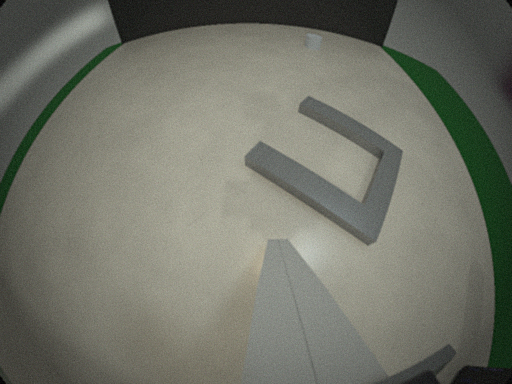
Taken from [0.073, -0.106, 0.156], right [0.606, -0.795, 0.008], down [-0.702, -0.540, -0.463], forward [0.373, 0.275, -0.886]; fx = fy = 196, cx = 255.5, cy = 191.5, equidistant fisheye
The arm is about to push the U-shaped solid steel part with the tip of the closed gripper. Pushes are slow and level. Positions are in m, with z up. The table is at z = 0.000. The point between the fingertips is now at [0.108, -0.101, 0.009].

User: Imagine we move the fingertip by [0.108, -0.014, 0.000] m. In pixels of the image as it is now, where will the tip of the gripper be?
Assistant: [348, 164]

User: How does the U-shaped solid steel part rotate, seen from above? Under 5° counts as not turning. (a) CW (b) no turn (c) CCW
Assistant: b
